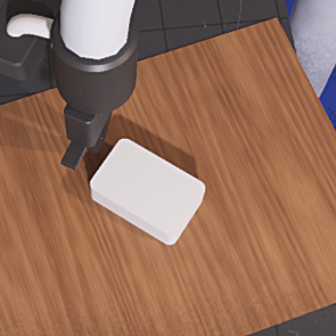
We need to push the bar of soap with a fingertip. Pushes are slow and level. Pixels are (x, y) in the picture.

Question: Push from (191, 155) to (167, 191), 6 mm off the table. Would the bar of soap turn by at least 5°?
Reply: Yes.
